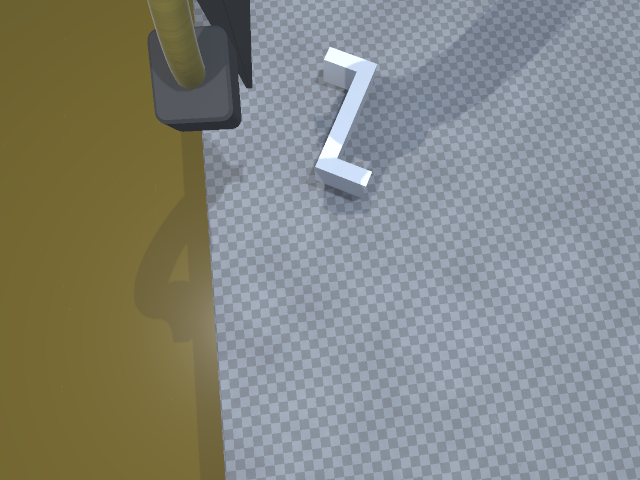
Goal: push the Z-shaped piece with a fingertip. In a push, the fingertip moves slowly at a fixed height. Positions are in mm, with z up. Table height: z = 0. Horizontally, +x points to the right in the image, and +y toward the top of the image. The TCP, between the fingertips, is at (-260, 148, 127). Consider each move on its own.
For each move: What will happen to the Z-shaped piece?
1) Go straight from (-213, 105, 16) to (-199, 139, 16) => It slides along with almost no turn.
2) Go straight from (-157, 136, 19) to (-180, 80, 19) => It slides, and turns clockwise by about 15° (seen from above).
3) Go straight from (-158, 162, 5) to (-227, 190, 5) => It slides, and turns clockwise by about 30° (seen from above).
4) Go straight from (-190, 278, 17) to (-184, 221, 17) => It slides along with almost no turn.
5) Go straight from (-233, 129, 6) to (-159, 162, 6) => It slides, and turns counterclockwise by about 35° (seen from above).
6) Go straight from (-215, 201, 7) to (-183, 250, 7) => It slides, and turns clockwise by about 10° (seen from above).
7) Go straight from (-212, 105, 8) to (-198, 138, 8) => It slides along with almost no turn.
